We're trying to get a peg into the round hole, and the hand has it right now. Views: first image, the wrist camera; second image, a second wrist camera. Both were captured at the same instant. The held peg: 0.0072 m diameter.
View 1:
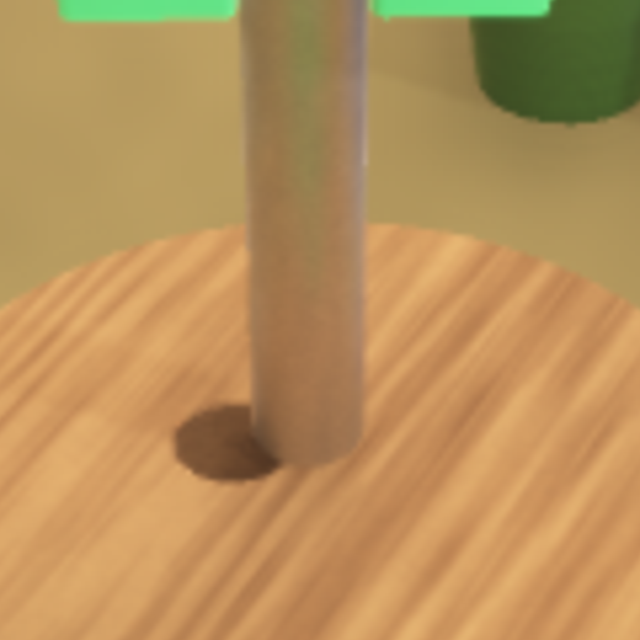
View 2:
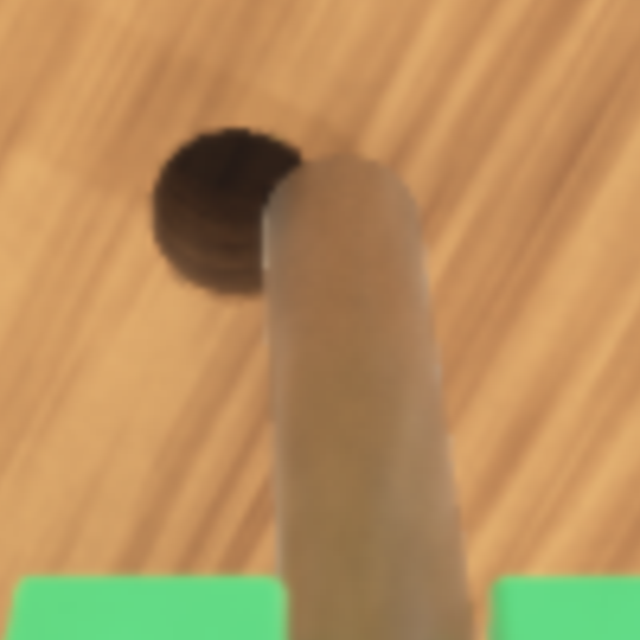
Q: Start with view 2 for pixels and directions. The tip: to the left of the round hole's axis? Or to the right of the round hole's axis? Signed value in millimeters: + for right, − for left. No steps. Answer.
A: 4.8
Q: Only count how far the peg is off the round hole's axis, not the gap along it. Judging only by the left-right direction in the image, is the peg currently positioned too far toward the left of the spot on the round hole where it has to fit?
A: No
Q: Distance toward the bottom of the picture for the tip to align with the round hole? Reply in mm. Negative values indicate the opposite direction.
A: -0.1
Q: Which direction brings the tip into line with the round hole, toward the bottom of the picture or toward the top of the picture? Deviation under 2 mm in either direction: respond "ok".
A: ok
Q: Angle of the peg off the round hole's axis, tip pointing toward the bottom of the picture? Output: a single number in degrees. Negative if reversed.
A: -10
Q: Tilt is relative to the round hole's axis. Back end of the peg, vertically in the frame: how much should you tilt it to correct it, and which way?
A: 10°, up
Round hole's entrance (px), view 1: [233, 439]
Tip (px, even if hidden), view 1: [308, 432]
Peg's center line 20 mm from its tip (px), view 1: [305, 210]
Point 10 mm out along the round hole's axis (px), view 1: [228, 314]
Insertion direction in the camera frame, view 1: [0.03, 0.85, 0.52]
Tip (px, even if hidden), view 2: [340, 219]
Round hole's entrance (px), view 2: [234, 213]
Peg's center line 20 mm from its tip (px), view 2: [358, 422]
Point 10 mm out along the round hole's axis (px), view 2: [235, 269]
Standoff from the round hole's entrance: 0.6 mm
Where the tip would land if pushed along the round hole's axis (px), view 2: [340, 216]
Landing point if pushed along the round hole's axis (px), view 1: [308, 439]
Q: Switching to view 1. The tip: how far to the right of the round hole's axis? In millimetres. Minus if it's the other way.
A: 4.8
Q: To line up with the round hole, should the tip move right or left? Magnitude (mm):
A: 4.8 mm left
